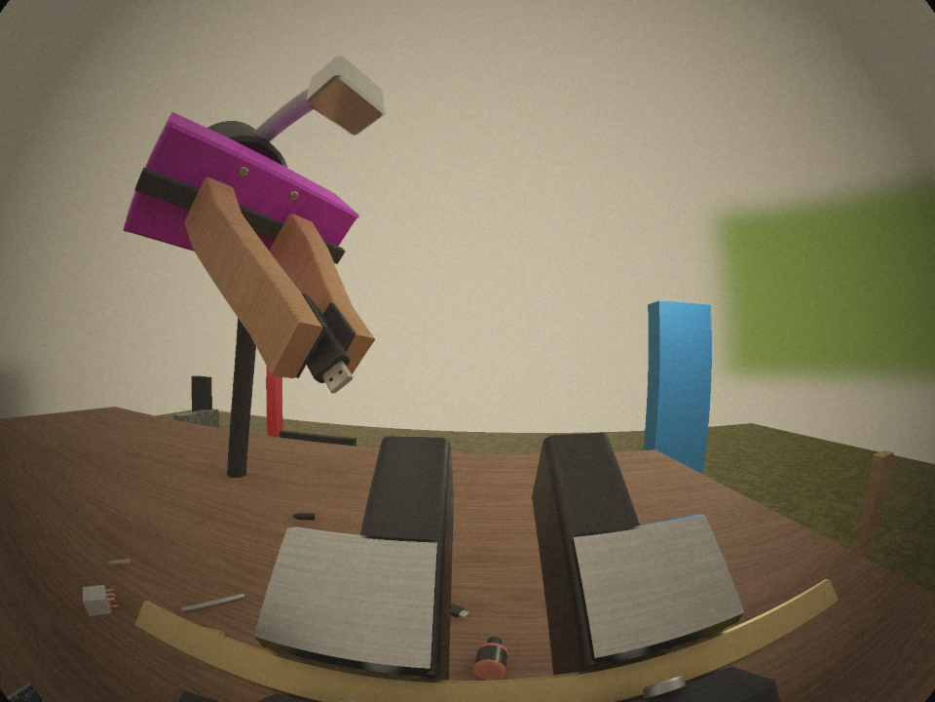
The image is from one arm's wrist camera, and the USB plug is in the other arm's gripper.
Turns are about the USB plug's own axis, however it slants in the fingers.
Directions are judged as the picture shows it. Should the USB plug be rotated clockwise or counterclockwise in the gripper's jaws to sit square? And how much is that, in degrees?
Counterclockwise, 27°

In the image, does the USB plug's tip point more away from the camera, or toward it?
Toward

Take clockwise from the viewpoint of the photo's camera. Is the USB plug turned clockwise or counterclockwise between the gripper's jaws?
Clockwise
